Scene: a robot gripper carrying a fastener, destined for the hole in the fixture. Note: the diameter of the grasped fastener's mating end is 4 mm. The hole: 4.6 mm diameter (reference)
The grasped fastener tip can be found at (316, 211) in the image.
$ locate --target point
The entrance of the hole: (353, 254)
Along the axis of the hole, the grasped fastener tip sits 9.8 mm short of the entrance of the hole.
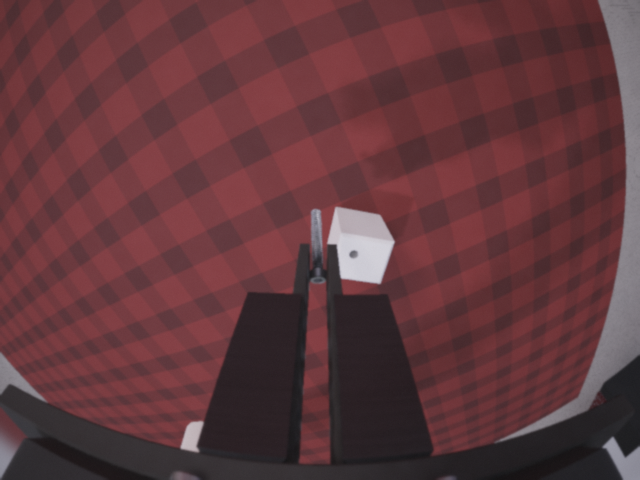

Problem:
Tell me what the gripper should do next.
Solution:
Tilt the fastener's rear end 4.1° right and 30.7° closer to the camera, pivoting on its tip. Shift the fastener 13.2 mm right and 27.8 mm farther from the camera. Then slide it straight in.
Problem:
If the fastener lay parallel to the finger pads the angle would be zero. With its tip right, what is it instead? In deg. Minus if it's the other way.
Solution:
-2.4
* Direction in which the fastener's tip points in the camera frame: [-0.03, -0.84, 0.55]
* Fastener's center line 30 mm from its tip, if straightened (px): (316, 245)
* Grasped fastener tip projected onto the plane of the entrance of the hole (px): (315, 203)
